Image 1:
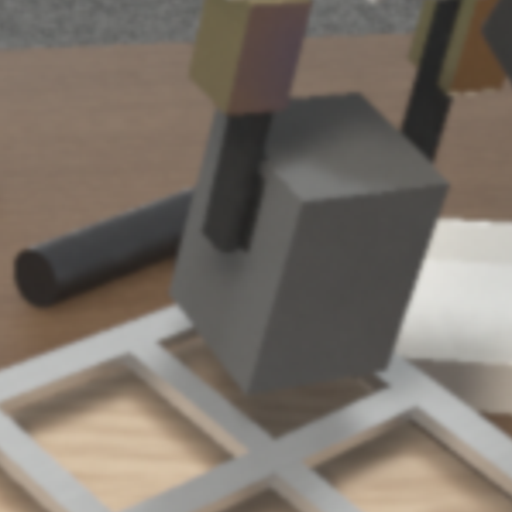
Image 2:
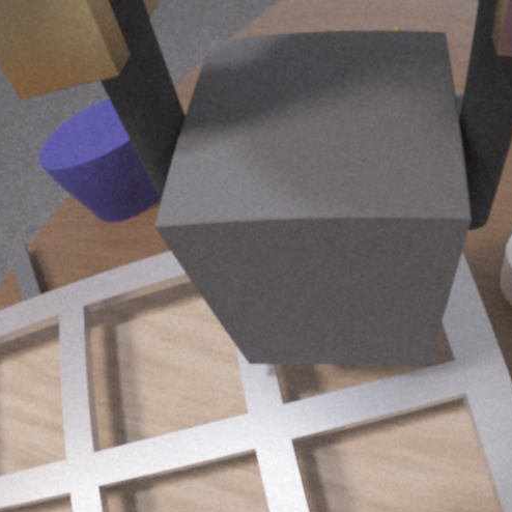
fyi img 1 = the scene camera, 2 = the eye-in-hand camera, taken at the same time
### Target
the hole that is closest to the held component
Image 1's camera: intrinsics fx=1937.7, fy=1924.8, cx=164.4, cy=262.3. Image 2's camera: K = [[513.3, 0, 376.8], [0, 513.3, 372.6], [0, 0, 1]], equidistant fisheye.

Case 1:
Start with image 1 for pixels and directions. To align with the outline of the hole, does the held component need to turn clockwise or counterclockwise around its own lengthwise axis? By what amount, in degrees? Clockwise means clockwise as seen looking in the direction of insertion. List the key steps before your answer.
Across its leading end, its midline runs from (206,343) to (344,322)
Matched to the hole, that would run from (219,357) to (331,309)
So it's rolled about 15° clockwise
=> Counterclockwise, 15°
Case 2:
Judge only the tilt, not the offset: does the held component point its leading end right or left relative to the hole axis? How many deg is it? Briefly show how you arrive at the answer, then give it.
Leading end at (276,332)
50 mm back along its center line: (316,198)
If it were straight, that would be at (316,197)
The difference has a component of 0.2 px left
At about 3.45 px/mm, that's 0.2 / 3.45 = 0.1 mm
Its tail end leans asin(0.1 / 50) = 0° that way
=> 0°
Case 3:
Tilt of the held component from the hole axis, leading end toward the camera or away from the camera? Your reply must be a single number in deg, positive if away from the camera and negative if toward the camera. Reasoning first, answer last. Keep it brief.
Leading end at (276,332)
50 mm back along its center line: (316,198)
If it were straight, that would be at (316,197)
The difference has a component of 1.0 px toward the camera
At about 1.73 px/mm, that's 1.0 / 1.73 = 0.6 mm
Its tail end leans asin(0.6 / 50) = 1° that way, so its leading end points away from the camera
=> 1
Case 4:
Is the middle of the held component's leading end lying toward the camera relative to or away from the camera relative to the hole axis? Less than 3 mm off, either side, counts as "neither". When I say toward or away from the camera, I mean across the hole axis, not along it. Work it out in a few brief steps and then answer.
Image 1: leading end at (276,332), hole at (273,364)
Image 2: leading end at (340,283), hole at (348,303)
Let g be the gap along the axis, d the offset away from image 1's camera, and s the offset to the right in image 1
s ≈ -1.8 mm
In image 1 it looks 9.4 mm out along the axis: 0.82 g + 0.58 d = 9.4
In image 2 it looks -1.6 mm across the axis (right is positive): 0.72 d + 0.69 s = -1.6
Solving: g = 11.8 mm, d = -0.5 mm
=> neither
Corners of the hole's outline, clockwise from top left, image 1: (154,341), (272,295), (391,386), (274,440)
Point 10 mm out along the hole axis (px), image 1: (281,338)
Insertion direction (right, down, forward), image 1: [-0.20, 0.81, 0.55]
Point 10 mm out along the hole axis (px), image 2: (346,289)
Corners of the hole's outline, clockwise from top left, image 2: (252,255), (405,219), (455,360), (282,404)
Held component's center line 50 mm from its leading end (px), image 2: (325,173)
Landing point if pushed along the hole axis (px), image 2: (342,301)
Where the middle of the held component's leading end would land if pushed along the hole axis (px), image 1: (267,363)
